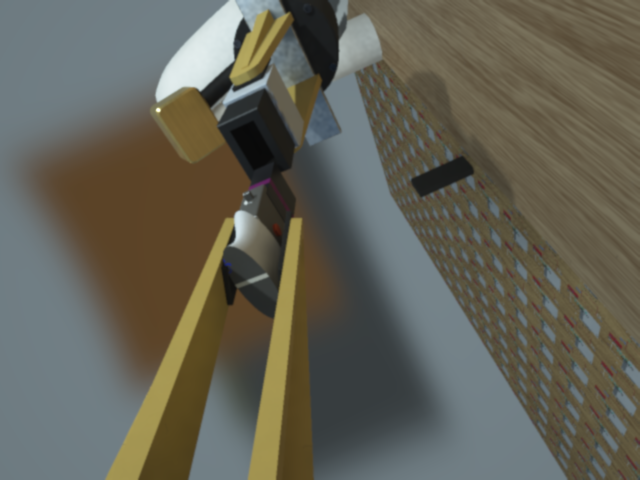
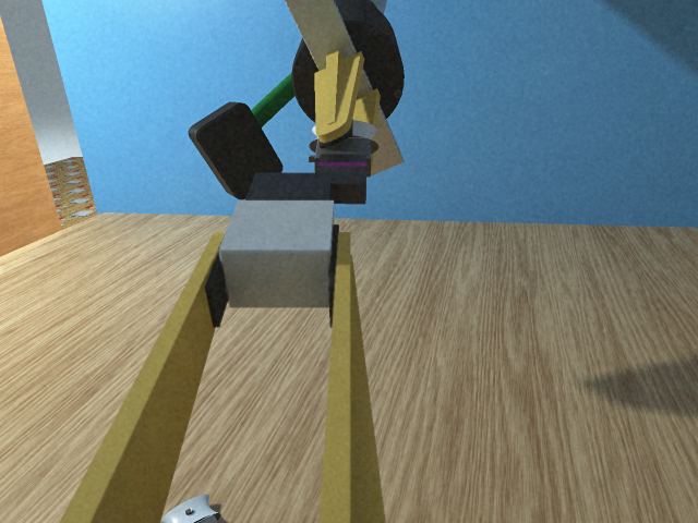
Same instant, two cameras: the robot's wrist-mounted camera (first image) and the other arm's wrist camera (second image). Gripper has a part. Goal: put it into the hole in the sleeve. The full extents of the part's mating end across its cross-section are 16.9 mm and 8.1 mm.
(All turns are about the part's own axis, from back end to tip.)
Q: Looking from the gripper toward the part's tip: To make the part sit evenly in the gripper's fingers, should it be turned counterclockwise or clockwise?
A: Clockwise
